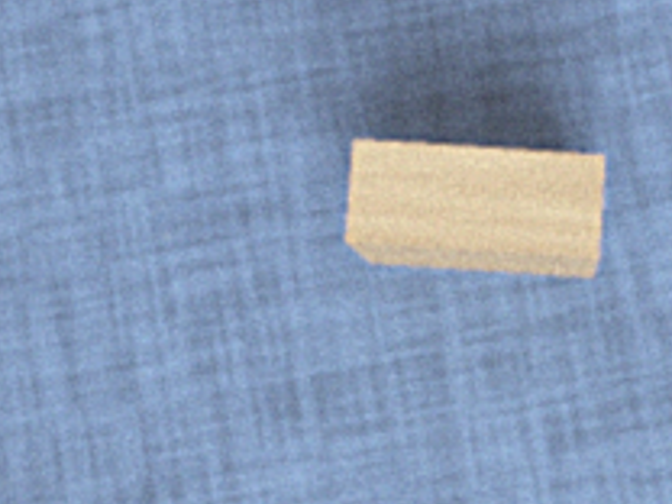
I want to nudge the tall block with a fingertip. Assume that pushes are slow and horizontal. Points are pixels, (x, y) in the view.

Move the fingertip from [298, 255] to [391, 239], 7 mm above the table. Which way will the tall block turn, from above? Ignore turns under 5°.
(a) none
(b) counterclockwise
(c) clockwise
a
